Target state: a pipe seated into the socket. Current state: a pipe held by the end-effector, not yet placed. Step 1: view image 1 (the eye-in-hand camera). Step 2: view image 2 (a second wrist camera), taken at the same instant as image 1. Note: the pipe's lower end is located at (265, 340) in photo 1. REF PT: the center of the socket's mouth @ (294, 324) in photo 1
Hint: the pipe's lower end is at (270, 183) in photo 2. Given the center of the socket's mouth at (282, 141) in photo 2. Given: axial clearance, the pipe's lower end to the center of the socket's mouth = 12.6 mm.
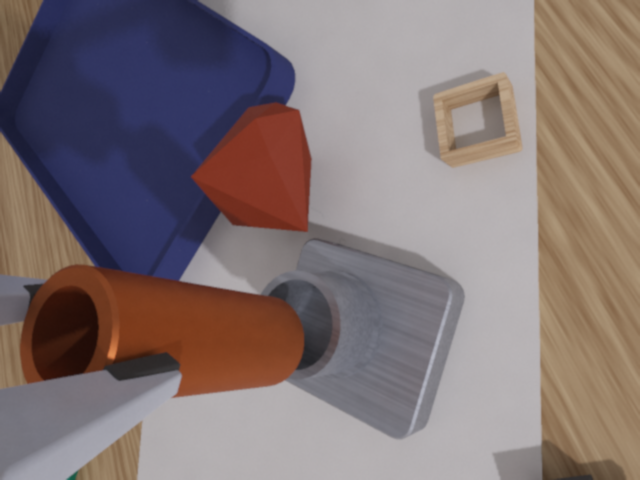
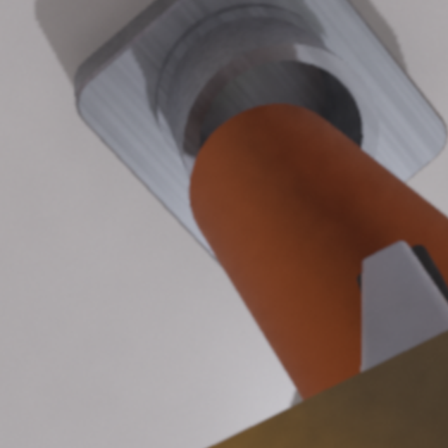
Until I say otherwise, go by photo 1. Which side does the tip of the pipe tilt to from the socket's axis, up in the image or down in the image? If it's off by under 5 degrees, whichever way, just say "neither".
neither
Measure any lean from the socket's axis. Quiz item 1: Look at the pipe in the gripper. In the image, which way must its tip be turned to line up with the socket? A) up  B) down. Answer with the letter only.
A
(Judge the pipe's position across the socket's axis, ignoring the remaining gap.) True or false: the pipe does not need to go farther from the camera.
True
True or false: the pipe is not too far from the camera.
False
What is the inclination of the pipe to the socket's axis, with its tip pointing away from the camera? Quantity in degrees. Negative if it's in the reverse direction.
+5.6
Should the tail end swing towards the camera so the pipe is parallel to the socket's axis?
No
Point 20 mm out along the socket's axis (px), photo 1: (258, 324)
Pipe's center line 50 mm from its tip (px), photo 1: (158, 337)
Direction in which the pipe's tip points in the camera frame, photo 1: [0.45, 0.20, 0.87]
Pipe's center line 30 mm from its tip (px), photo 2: (340, 263)
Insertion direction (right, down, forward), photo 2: [-0.13, -0.25, 0.96]
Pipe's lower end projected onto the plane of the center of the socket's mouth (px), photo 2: (254, 158)
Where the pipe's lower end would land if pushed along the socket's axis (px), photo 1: (287, 339)
